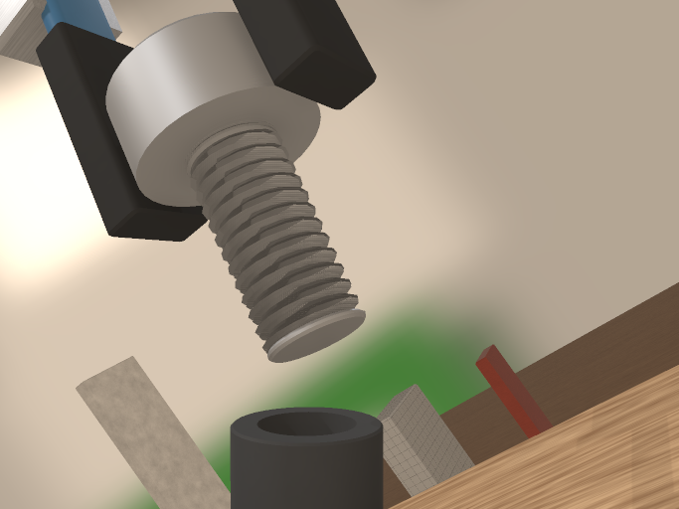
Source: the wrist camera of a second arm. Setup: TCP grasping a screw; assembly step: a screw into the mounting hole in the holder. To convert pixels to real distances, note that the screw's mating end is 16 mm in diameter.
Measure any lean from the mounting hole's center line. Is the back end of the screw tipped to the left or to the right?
left
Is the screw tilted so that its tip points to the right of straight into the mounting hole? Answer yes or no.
yes
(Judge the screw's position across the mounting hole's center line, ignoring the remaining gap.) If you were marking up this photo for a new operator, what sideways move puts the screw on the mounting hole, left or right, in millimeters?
Left, 1.8 mm
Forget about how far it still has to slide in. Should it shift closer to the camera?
No
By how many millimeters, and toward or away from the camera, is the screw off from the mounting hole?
12.5 mm toward the camera.
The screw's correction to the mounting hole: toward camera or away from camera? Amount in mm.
Away from camera, 12.5 mm.
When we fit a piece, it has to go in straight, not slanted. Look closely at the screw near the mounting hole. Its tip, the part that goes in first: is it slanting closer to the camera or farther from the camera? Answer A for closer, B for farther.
A
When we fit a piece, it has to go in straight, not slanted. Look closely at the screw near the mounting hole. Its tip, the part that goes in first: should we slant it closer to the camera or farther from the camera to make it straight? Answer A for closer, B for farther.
B
